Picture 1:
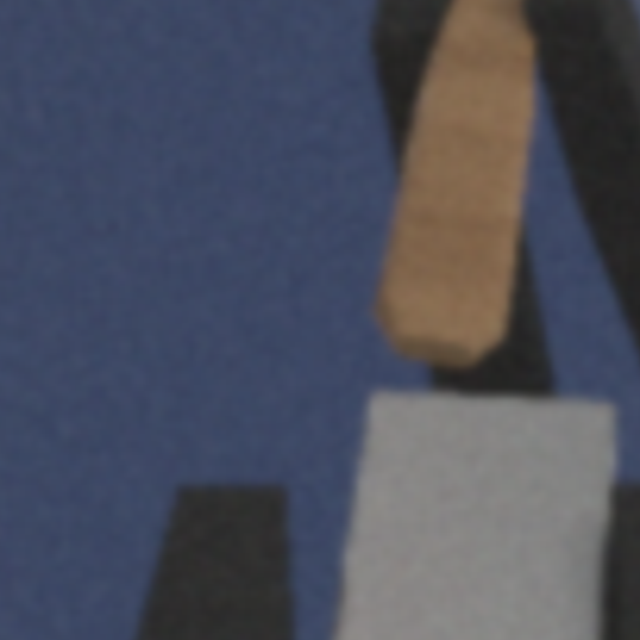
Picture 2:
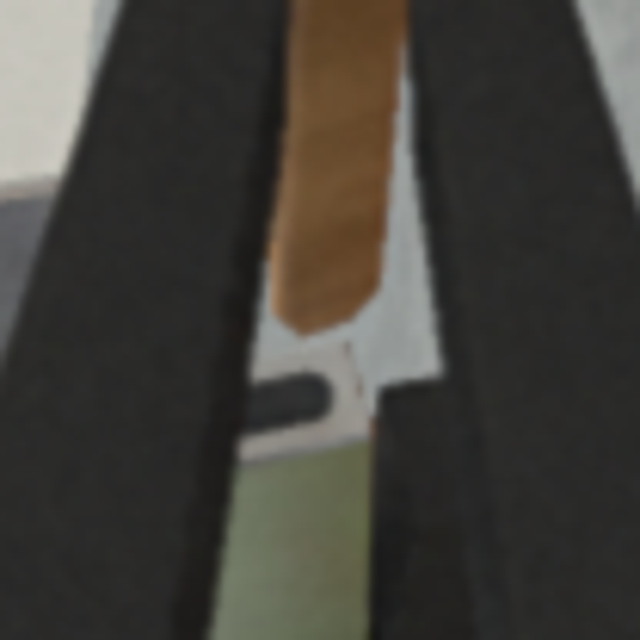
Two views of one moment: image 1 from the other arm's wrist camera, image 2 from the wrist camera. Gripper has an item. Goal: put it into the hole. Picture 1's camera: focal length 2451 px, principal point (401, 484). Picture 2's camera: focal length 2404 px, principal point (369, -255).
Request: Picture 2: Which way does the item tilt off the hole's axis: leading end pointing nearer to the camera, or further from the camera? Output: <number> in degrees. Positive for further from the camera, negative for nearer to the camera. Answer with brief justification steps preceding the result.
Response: If it were straight, the item would be seen about 34° from end-on
It's seen about 28° from end-on
Its rear end leans 34 - 28 = 6° nearer to the camera, so its leading end points further from the camera
So: 6
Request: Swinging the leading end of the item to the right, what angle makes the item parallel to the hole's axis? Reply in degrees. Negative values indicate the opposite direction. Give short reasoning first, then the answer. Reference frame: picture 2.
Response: Leading end at (324, 319)
30 mm back along its center line: (338, 97)
If it were straight, that would be at (327, 57)
The difference has a component of 9.8 px to the right
At about 15.24 px/mm, that's 9.8 / 15.24 = 0.6 mm
Its rear end leans asin(0.6 / 30) = 1° that way, so its leading end points to the left
So: 1
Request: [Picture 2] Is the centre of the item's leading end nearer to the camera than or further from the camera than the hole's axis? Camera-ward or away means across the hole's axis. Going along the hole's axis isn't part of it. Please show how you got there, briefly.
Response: Leading end at (324, 319), hole at (270, 405)
Gap along the axis ≈ 9.1 mm
Pushed straight in, it lands at (324, 387)
Its miss has a component of 17.5 px further from the camera
Scale that way ≈ 11.52 px/mm
Offset = 17.5 / 11.52 = 1.5 mm
So: further
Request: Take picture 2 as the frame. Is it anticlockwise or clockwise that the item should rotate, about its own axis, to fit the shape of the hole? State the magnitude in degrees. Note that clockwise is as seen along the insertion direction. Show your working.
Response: Across its leading end, its midline runs from (292, 330) to (357, 308)
Matched to the hole, that would run from (291, 326) to (358, 312)
So it's rolled about 7° anticlockwise
So: clockwise, 7°
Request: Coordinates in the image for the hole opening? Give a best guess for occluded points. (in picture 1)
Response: (493, 450)
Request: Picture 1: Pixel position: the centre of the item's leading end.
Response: (433, 351)
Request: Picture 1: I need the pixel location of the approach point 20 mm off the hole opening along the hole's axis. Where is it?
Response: (512, 262)
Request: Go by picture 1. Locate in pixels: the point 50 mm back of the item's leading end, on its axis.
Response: (488, 33)
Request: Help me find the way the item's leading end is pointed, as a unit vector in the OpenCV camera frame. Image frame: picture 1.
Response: [-0.10, 0.56, -0.82]
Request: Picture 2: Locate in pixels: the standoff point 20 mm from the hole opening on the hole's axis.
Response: (267, 249)
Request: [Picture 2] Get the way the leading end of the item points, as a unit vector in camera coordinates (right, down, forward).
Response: [-0.04, 0.66, 0.75]
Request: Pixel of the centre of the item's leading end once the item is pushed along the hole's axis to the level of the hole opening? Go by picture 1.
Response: (421, 440)
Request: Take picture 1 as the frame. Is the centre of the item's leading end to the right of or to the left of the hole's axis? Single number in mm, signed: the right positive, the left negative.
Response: -4.4
